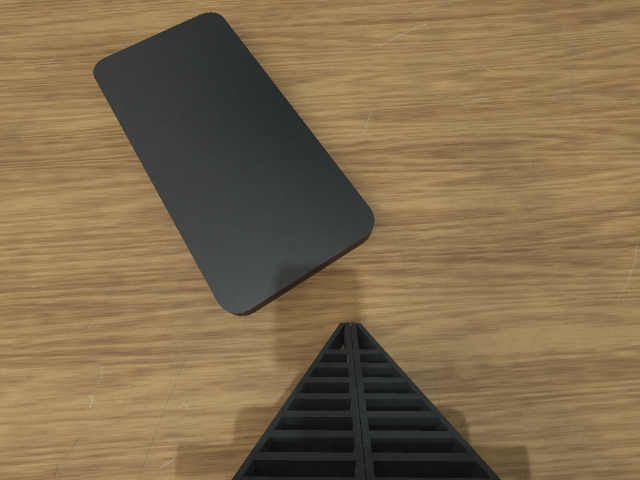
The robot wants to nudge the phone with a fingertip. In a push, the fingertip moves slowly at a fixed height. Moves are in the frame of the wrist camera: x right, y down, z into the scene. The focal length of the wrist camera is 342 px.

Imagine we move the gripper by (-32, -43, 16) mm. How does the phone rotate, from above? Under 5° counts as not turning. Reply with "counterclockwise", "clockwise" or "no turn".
no turn
